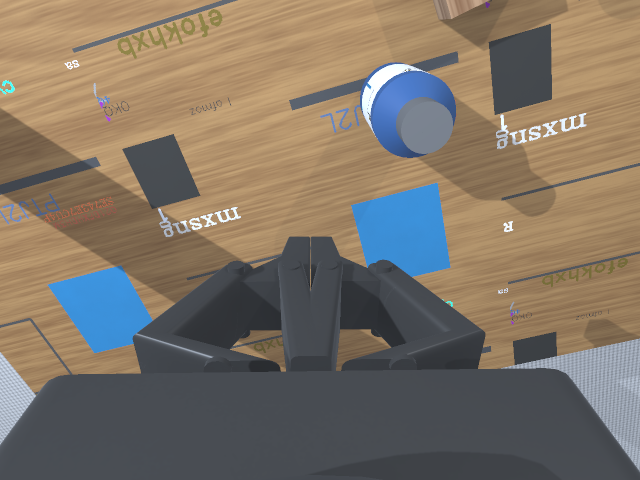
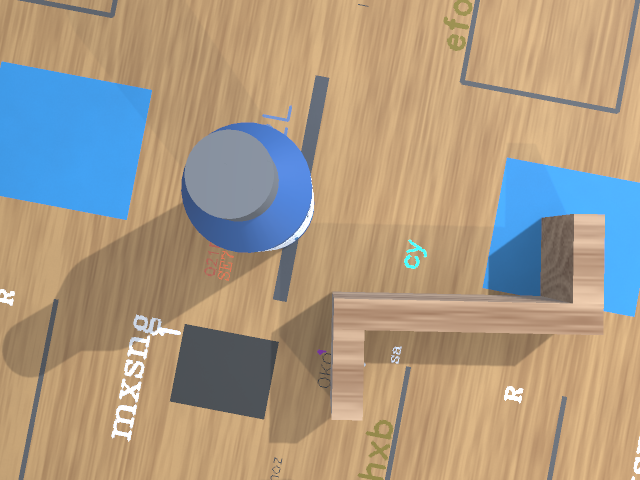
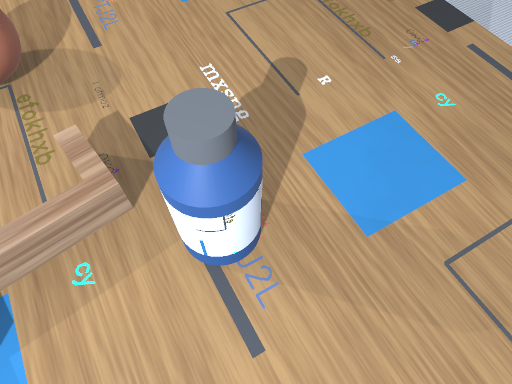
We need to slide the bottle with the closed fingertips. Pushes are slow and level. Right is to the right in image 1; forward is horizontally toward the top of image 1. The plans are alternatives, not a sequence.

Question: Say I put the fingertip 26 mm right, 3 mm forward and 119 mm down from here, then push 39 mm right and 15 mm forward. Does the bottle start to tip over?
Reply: Yes

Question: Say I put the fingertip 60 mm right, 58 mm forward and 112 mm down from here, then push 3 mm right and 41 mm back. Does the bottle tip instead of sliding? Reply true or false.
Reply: true
